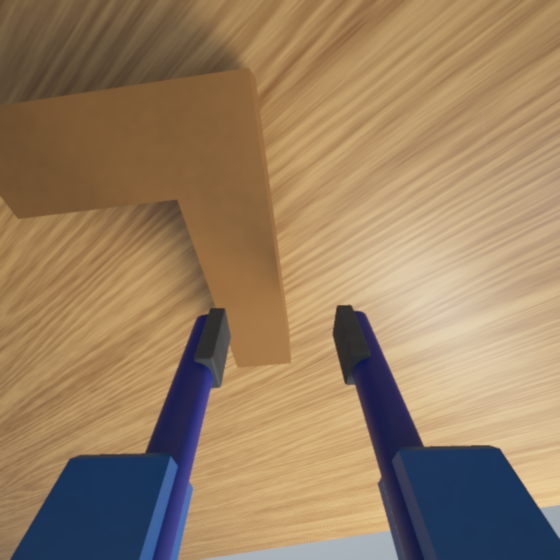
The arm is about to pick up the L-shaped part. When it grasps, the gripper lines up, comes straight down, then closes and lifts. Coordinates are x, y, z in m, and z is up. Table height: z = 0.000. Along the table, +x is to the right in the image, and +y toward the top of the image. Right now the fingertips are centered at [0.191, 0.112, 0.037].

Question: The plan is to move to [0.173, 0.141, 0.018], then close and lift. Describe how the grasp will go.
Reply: It's held firmly, and lifts cleanly.

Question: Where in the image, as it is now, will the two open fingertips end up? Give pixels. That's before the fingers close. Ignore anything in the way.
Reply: [177, 229] and [285, 227]

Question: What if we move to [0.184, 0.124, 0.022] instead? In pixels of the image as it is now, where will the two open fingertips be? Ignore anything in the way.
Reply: [213, 275] and [313, 273]

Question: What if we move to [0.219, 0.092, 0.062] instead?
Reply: [306, 416] and [422, 413]

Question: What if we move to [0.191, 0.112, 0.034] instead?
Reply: [229, 318] and [332, 315]

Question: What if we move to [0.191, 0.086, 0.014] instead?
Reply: [241, 326] and [319, 325]

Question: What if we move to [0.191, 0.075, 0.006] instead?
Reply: [245, 330] and [315, 328]
